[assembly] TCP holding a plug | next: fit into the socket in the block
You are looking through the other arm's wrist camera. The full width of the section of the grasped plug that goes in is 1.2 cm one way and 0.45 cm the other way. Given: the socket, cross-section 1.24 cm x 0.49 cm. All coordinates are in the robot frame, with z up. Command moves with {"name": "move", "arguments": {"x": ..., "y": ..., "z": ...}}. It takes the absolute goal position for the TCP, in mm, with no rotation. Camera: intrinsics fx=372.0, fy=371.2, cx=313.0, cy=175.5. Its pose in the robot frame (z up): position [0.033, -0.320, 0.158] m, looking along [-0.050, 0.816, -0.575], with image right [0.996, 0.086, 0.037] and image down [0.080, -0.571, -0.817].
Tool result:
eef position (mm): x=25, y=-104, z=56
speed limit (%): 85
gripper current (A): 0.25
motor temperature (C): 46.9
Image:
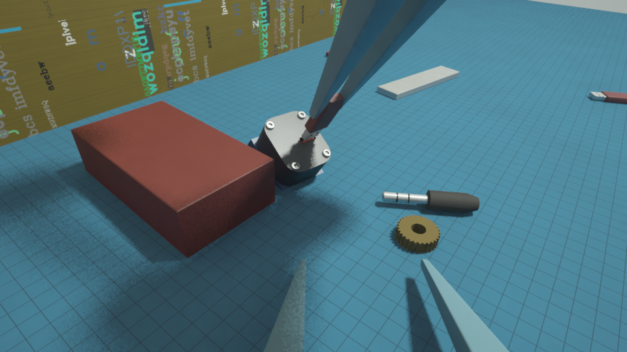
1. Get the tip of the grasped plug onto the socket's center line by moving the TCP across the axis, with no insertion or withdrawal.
{"name": "move", "arguments": {"x": 25, "y": -104, "z": 56}}
